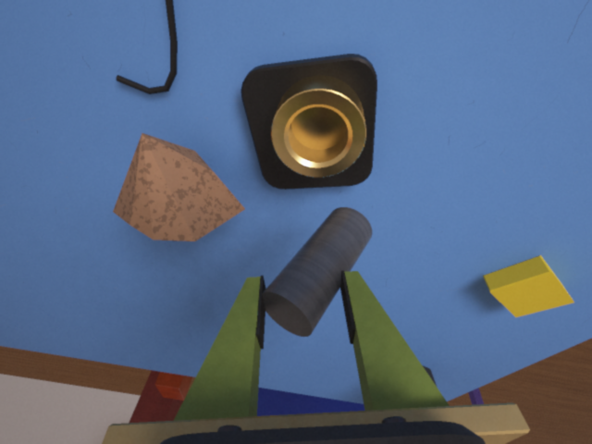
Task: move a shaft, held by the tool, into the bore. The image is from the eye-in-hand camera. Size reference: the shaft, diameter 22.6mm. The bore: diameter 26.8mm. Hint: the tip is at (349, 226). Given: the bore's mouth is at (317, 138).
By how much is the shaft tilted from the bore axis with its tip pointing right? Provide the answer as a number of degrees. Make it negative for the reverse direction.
27.0

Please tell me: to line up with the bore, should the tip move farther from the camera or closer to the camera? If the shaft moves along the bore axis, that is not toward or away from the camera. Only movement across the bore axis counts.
Closer

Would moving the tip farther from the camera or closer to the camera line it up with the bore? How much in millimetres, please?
Closer, 37.6 mm

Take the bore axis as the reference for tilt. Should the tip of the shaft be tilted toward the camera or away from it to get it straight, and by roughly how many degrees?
Toward the camera, 4.9°

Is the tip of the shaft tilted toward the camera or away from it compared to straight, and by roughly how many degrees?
Away from the camera, 4.9°
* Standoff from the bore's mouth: 17.7 mm
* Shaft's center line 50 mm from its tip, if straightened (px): (355, 326)
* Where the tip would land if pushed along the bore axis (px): (348, 203)
